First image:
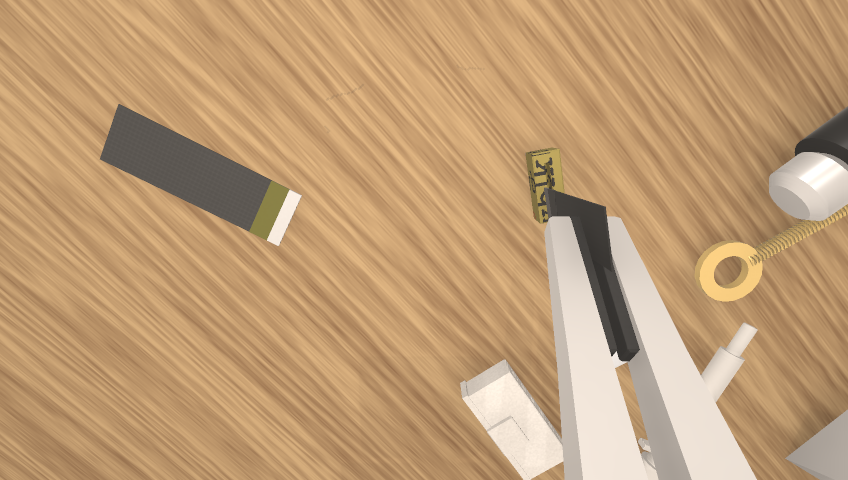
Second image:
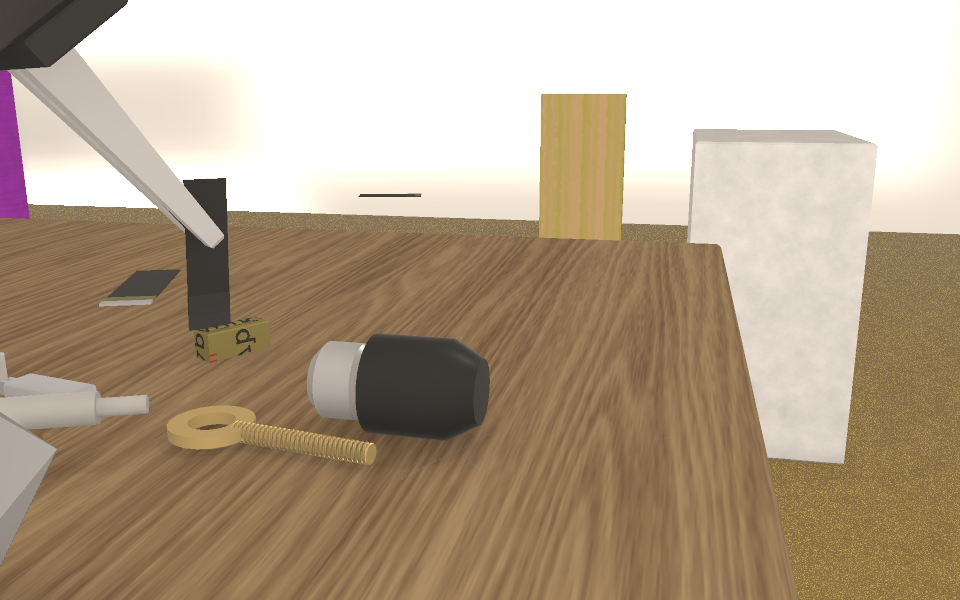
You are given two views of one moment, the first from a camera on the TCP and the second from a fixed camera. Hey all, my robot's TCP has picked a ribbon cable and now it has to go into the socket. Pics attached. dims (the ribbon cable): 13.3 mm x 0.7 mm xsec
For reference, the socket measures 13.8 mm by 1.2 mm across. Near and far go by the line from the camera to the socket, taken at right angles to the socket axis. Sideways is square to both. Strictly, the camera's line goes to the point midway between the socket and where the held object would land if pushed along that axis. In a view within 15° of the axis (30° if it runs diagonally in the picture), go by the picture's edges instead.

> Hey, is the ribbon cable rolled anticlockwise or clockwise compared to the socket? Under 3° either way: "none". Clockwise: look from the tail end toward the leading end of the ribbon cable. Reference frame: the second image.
none
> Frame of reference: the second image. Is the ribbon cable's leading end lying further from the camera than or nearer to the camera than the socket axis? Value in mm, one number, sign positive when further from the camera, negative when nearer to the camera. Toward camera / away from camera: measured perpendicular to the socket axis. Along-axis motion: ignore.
-1.9
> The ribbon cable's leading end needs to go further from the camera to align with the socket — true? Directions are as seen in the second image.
yes
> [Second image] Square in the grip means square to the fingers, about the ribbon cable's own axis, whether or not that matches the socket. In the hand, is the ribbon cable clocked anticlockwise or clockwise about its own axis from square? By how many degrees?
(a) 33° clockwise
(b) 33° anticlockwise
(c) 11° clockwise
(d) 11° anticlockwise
d
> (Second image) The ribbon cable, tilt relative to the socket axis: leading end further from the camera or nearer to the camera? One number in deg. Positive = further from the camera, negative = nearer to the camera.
-1
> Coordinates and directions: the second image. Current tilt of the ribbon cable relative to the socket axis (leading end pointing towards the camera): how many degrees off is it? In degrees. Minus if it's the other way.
+1
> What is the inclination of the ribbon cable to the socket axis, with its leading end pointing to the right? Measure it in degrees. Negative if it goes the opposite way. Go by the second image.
-2
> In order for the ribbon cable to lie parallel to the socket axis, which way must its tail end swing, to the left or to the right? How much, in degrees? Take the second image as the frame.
2° left
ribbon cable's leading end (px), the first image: (548, 209)
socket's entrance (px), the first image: (550, 187)
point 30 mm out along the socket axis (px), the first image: (586, 204)
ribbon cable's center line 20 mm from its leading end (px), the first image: (570, 220)
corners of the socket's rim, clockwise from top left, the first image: (545, 163), (549, 163), (555, 210), (550, 210)
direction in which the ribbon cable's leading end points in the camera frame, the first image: [0.00, -0.20, 0.98]
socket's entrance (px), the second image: (232, 324)
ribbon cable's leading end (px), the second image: (210, 326)
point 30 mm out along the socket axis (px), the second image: (224, 225)
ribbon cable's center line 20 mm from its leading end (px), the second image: (207, 260)
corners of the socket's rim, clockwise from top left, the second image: (210, 329), (251, 320), (253, 320), (212, 330)
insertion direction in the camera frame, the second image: [0.00, 0.97, 0.24]
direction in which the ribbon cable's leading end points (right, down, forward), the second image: [-0.03, 0.97, 0.22]
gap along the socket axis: 0.4 mm
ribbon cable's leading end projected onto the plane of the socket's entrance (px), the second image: (210, 328)
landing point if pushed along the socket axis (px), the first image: (547, 209)
